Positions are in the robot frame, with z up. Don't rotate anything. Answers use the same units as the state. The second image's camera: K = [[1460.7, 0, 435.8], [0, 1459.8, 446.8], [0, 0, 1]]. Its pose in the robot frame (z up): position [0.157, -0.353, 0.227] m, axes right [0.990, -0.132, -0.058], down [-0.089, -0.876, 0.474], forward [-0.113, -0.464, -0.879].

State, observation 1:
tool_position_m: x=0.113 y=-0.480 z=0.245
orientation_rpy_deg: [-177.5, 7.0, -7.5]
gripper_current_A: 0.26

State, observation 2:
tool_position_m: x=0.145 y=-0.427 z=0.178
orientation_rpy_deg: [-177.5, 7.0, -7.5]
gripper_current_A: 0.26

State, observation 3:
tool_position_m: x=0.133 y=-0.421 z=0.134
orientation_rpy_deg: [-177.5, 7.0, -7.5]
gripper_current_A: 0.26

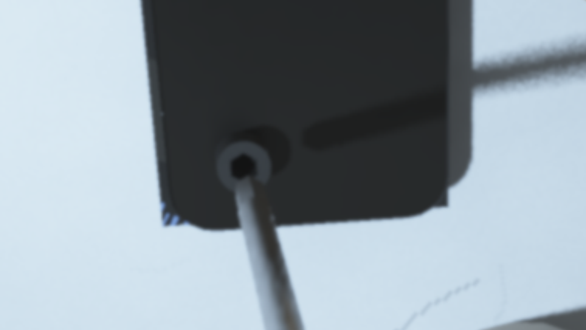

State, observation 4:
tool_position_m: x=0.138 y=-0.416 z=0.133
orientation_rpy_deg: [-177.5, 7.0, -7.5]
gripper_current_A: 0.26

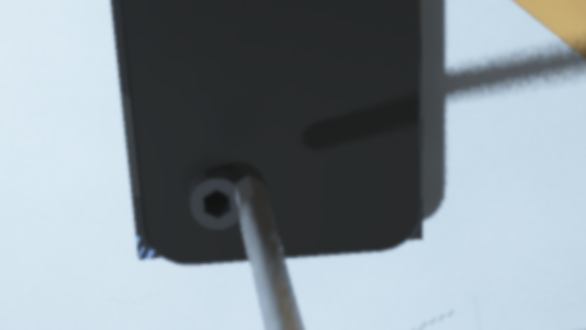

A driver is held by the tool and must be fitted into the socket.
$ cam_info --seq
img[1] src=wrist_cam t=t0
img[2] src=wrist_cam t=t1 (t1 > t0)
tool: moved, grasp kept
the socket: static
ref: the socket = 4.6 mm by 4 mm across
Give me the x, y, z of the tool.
x=0.138 y=-0.416 z=0.133
